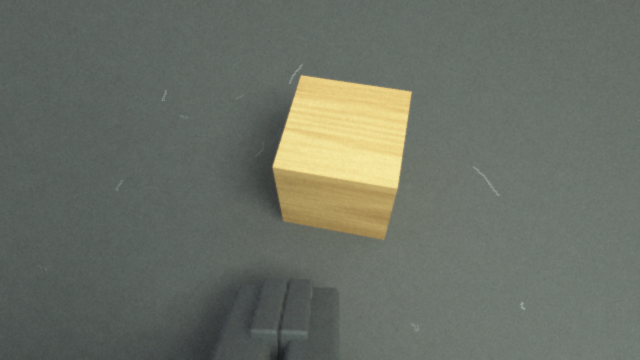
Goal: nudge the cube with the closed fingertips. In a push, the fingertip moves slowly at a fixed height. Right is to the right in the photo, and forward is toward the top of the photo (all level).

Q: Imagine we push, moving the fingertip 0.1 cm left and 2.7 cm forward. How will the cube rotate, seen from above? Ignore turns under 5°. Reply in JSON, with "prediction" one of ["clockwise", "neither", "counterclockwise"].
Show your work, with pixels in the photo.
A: The push goes from (288, 304) to (290, 199).
In the photo, it goes mostly up.
The center of mass is at (343, 160). Projected to the push's height, it's at (343, 173).
The push's line passes left of the center of mass.
Pushing up, left of the center of mass, turns it clockwise.
Answer: {"prediction": "clockwise"}

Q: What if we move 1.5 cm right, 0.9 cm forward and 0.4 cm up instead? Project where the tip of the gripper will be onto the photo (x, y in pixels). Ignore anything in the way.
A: (353, 259)

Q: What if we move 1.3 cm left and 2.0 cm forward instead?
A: (238, 225)

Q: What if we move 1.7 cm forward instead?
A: (291, 234)

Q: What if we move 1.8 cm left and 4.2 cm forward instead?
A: (226, 153)

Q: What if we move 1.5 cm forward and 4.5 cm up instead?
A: (271, 134)
